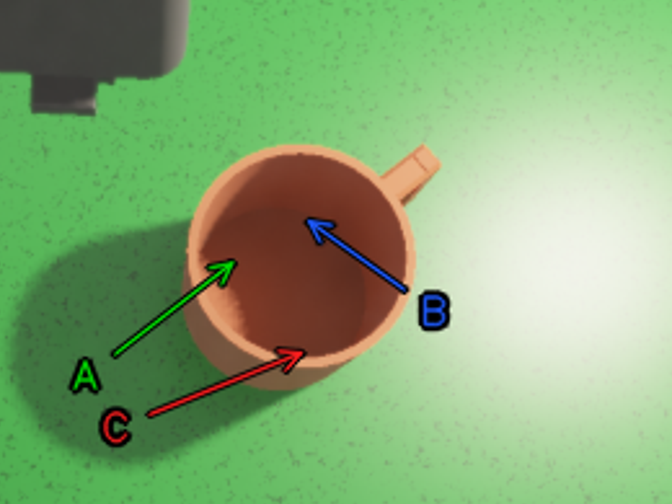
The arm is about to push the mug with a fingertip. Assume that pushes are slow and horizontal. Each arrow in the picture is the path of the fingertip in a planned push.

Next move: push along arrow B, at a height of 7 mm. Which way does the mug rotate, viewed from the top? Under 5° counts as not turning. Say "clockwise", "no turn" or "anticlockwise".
anticlockwise
